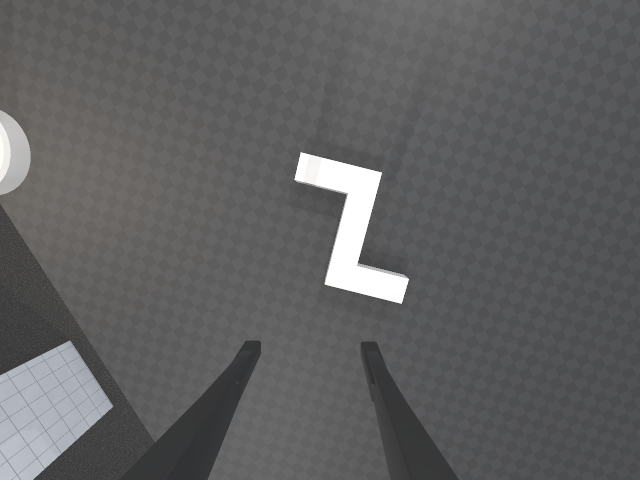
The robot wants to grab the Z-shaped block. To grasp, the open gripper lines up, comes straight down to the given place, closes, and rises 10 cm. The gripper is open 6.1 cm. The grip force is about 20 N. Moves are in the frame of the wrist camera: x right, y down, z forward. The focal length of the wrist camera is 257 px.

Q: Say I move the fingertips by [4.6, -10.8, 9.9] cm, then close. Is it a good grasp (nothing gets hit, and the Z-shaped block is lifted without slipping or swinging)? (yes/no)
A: yes

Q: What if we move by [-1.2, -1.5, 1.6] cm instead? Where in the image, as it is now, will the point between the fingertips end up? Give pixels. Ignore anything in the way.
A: [294, 316]

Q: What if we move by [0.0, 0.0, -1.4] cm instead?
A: [309, 358]

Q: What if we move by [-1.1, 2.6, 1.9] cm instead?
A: [295, 374]

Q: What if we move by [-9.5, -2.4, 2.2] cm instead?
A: [175, 300]

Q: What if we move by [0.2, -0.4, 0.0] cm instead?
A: [313, 340]

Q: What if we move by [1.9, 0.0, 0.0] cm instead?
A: [340, 348]

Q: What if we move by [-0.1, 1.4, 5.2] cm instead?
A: [312, 338]

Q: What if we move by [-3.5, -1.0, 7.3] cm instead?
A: [274, 302]
